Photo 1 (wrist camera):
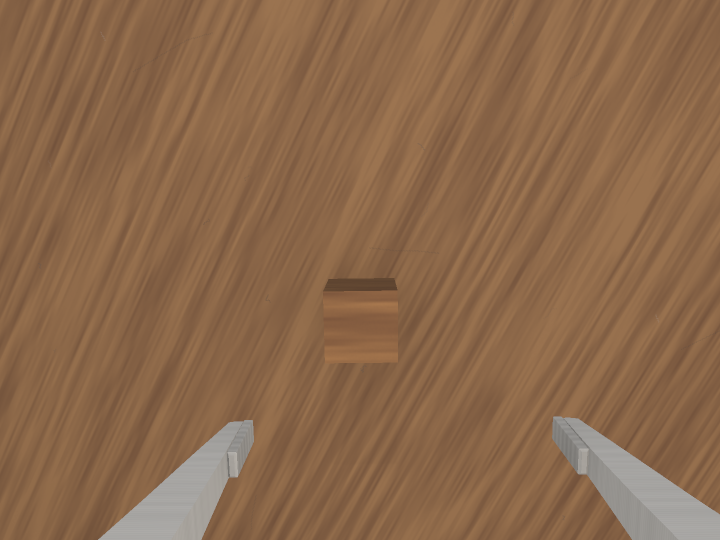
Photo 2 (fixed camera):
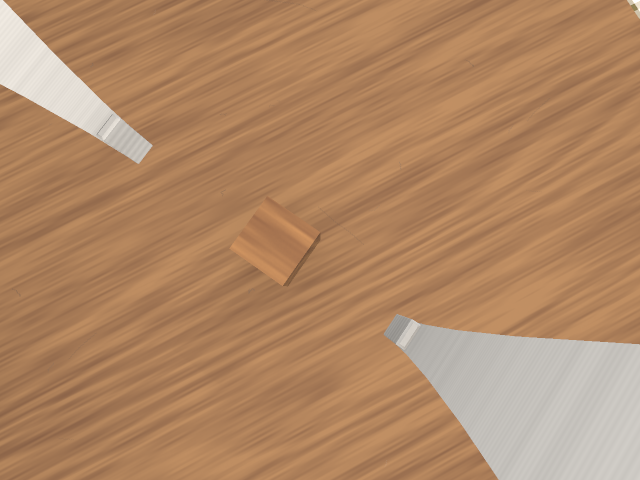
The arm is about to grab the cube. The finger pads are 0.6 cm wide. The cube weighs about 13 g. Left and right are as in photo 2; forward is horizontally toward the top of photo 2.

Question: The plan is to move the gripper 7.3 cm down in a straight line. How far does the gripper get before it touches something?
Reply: All the way
